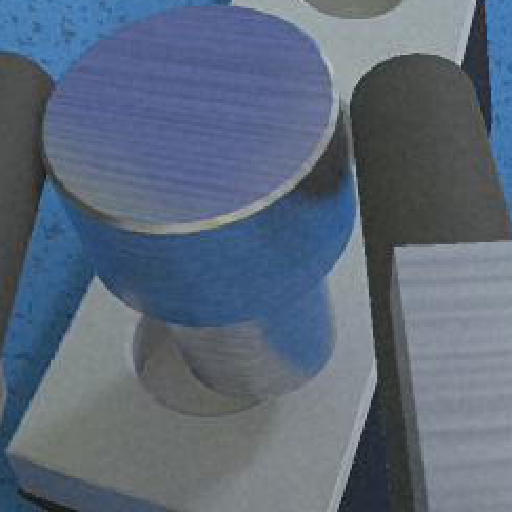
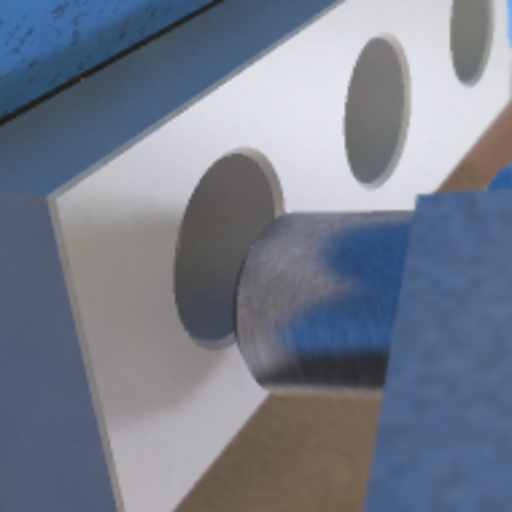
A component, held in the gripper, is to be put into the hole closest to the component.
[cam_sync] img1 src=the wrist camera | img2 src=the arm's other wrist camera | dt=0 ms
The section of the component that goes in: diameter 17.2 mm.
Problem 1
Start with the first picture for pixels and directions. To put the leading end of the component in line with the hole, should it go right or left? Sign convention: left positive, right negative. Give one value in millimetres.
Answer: 5.8

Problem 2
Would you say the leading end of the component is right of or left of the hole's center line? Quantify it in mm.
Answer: Right, 5.8 mm

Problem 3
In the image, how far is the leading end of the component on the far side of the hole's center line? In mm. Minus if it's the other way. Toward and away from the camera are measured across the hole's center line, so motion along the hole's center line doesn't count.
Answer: -1.5

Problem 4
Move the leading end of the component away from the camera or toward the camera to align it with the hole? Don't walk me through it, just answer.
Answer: Away

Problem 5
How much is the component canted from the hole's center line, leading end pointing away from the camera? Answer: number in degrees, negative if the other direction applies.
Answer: -1

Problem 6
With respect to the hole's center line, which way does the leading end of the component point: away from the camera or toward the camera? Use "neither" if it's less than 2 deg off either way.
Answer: neither

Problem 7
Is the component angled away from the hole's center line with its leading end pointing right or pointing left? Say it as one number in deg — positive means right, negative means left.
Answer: 9

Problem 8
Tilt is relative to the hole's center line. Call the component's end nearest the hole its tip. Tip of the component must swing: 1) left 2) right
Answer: 1
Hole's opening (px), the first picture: [209, 343]
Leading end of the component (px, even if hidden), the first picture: [261, 339]
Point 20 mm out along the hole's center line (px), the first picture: [201, 249]
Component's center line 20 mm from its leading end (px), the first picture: [228, 241]
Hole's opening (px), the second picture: [234, 247]
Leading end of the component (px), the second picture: [276, 302]
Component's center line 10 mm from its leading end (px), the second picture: [369, 303]
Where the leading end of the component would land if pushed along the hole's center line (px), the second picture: [246, 298]
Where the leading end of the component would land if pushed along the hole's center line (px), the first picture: [261, 353]
